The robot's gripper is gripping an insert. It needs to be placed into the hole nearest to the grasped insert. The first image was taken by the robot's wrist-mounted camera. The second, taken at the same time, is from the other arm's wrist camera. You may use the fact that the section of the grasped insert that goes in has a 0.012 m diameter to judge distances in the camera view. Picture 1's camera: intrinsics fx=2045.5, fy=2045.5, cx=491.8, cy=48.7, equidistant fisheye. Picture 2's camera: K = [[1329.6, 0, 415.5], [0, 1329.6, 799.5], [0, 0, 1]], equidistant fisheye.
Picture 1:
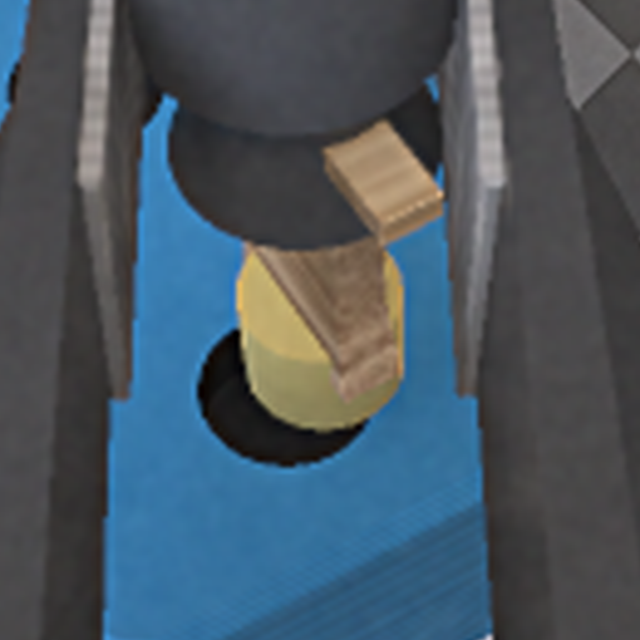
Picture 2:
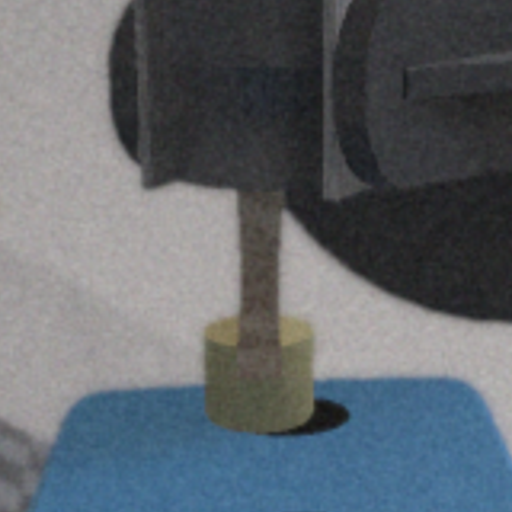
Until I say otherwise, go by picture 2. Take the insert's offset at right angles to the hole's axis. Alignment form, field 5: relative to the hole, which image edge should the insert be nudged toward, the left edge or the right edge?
Right edge
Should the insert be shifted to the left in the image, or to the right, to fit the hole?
It should be shifted to the right.
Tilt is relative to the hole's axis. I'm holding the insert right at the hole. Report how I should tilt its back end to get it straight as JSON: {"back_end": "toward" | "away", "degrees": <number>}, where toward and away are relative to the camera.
{"back_end": "away", "degrees": 3}
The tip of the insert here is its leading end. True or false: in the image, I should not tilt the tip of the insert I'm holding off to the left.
True
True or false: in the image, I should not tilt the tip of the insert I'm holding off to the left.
True
